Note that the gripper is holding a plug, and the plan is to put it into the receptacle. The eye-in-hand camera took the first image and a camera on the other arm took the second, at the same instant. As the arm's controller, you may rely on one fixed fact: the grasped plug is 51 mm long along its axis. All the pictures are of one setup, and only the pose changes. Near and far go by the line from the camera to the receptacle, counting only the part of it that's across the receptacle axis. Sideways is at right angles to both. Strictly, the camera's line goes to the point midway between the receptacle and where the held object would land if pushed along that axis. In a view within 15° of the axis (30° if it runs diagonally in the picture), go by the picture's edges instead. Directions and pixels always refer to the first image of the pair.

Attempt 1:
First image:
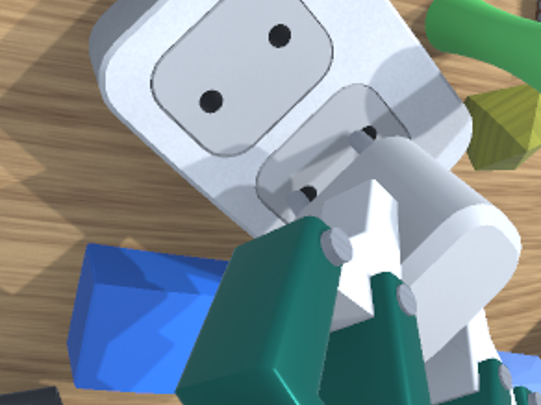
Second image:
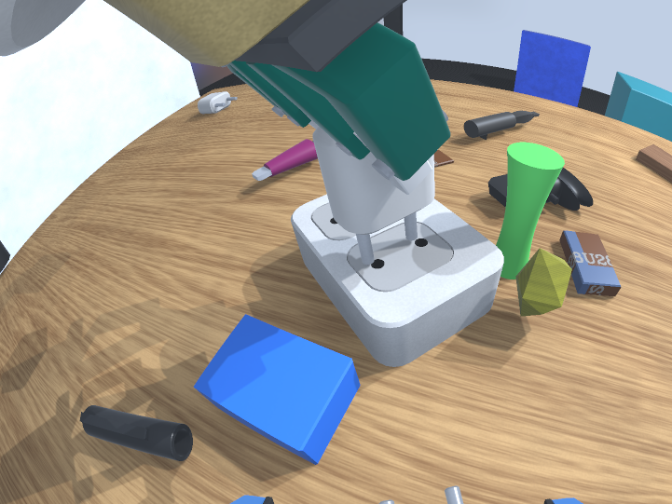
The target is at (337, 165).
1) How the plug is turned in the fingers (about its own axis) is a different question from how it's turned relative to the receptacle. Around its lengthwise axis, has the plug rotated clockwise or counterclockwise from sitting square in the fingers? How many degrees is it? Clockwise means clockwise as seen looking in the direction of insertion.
0°

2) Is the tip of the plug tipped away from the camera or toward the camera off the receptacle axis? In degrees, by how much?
Away, 2°

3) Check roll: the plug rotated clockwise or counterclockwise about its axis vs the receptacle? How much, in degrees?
Counterclockwise, 1°

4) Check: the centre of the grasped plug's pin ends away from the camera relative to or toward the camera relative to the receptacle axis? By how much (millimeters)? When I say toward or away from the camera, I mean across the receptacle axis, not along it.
Toward, 2.6 mm

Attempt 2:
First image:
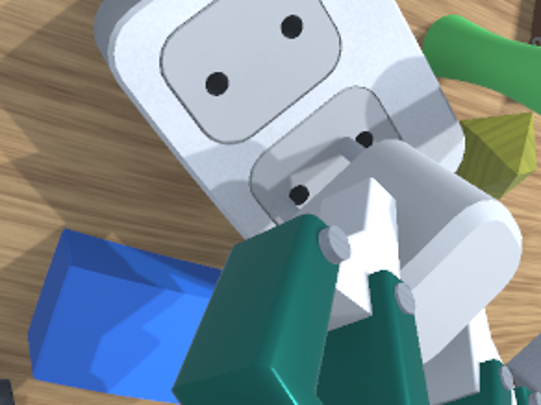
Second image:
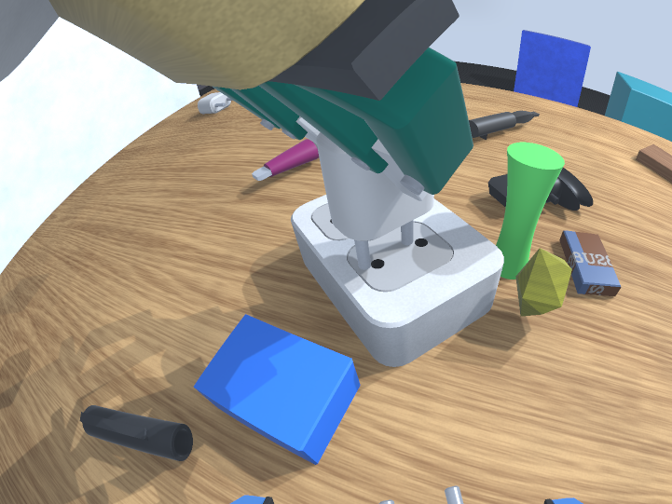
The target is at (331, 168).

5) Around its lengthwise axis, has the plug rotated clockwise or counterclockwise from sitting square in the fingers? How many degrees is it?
Clockwise, 5°

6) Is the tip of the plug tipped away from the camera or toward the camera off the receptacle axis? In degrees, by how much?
Toward, 1°

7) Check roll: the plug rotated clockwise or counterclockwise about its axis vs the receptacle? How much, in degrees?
Counterclockwise, 4°

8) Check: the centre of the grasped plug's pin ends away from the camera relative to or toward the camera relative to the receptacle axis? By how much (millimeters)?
Toward, 3.1 mm

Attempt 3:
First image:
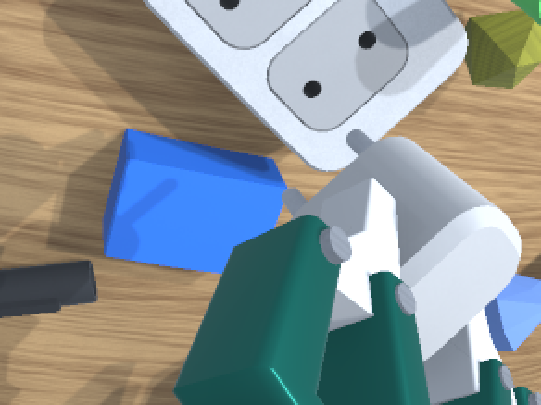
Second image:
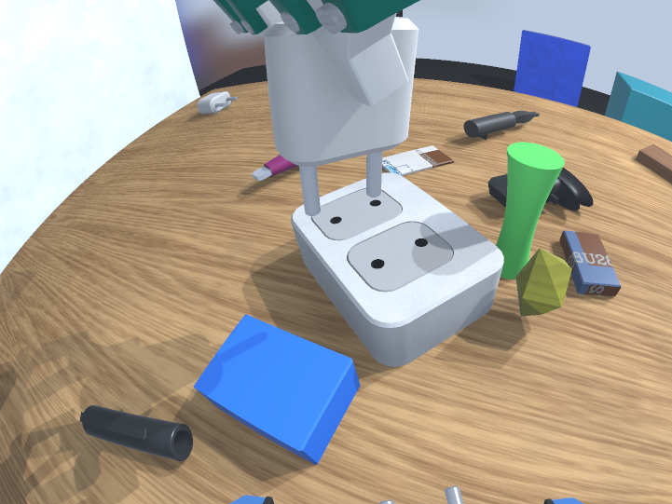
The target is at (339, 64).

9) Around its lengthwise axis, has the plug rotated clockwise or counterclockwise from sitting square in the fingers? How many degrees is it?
Clockwise, 3°

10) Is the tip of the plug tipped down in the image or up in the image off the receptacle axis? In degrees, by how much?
Down, 2°

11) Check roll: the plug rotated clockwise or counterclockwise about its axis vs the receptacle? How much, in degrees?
Clockwise, 3°

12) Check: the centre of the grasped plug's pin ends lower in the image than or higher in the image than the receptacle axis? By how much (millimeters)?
Lower, 10.9 mm
